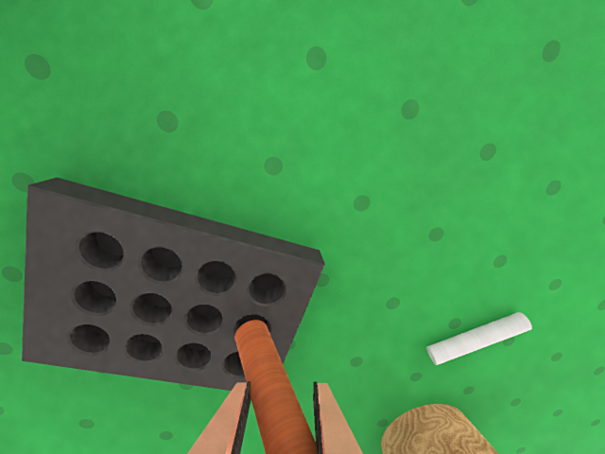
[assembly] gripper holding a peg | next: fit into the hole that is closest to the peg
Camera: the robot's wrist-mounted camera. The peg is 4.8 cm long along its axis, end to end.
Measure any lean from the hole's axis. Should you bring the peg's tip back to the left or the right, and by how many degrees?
The right, 17°

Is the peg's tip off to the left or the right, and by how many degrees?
The left, 17°

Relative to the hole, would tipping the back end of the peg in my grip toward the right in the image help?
No

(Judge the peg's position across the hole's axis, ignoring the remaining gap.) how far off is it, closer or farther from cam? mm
closer, 1.5 mm

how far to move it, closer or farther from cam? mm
farther, 1.5 mm

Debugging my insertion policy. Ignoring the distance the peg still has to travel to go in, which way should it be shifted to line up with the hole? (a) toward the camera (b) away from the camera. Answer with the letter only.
b
